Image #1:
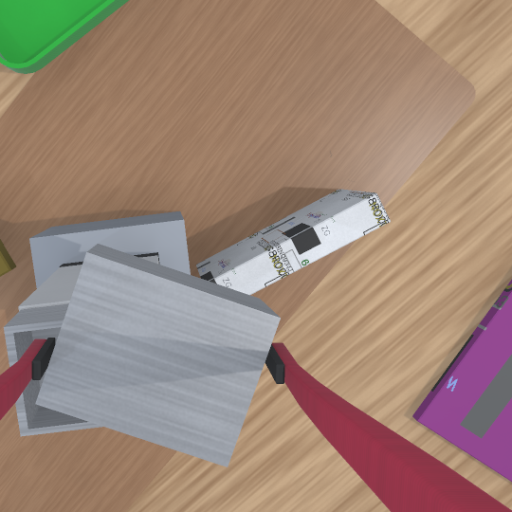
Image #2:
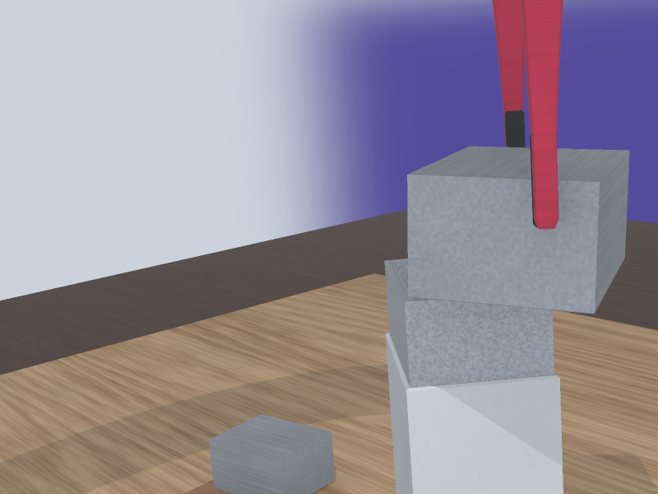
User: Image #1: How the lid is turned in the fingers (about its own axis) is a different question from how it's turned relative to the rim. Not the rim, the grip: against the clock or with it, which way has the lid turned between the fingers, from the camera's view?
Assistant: with
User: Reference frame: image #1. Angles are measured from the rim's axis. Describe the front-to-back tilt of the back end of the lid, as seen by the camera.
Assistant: Leaning toward the camera
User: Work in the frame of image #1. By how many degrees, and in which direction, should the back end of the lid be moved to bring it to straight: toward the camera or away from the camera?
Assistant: 3°, away from the camera
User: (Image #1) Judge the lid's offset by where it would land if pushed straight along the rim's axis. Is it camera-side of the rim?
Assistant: Yes.
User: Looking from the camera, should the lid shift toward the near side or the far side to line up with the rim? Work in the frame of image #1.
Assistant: Far side
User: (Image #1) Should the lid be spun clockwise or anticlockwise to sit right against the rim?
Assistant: anticlockwise
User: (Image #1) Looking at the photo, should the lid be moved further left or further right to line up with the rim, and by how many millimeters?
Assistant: Further left, 19 mm
